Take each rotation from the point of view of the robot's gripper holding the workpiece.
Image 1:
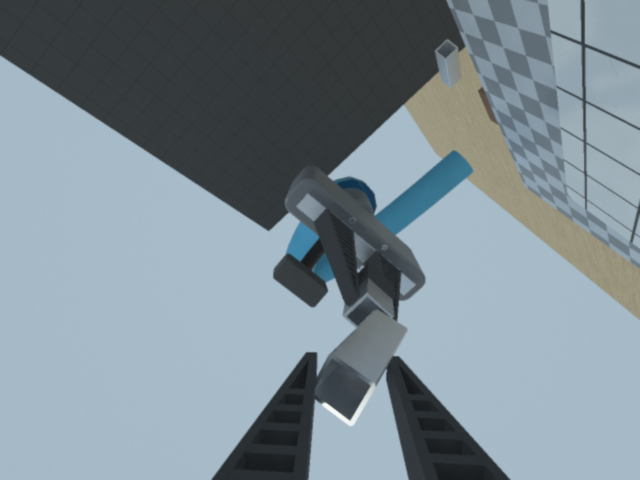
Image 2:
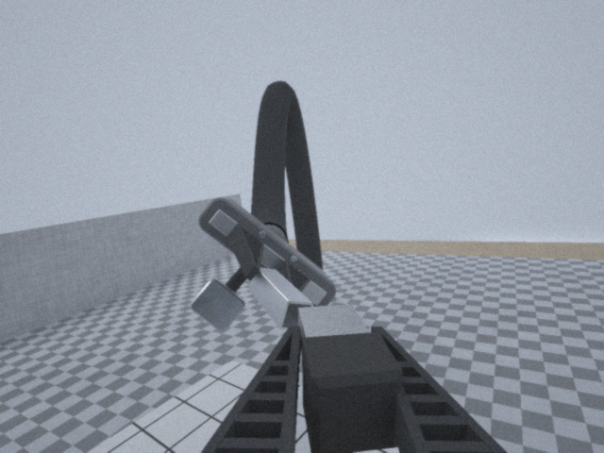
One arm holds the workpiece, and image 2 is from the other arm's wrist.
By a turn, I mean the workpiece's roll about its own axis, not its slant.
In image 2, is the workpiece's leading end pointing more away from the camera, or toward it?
toward
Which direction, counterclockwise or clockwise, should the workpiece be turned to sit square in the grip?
counterclockwise
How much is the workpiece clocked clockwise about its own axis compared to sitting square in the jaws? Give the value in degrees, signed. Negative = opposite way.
25
